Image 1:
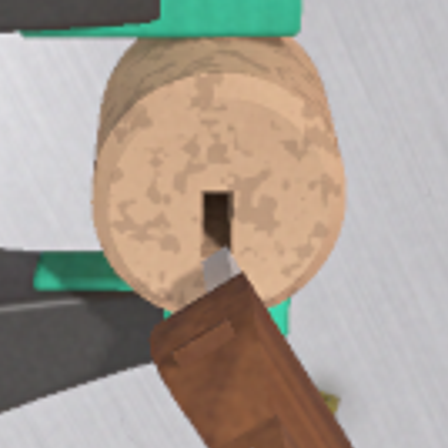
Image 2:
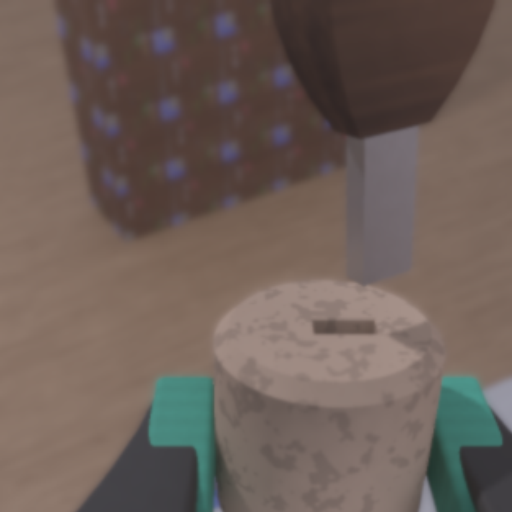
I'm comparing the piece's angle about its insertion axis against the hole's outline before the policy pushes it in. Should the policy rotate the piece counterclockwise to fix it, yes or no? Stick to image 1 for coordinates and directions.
No.

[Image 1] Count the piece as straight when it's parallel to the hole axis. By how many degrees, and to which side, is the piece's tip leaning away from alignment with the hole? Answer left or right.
3.0 degrees, left

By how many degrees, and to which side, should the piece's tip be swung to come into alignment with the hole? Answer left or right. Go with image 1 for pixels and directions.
3.0 degrees, right

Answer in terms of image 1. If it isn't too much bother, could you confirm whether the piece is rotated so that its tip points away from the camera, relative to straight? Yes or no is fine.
Yes

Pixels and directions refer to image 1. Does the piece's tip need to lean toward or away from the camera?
It needs to lean toward the camera.

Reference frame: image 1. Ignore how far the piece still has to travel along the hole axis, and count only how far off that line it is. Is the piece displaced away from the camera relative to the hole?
Yes

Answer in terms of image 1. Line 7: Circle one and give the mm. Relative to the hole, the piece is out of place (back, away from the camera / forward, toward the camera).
Back, away from the camera, 3.1 mm

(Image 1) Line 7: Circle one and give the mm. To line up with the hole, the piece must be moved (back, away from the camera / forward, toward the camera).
Forward, toward the camera, 3.1 mm

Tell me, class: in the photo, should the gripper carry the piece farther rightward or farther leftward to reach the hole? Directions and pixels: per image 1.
It should carry it farther leftward.

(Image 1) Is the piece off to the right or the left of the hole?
It's off to the right.

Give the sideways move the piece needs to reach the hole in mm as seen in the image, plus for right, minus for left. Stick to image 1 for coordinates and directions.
-0.9 mm
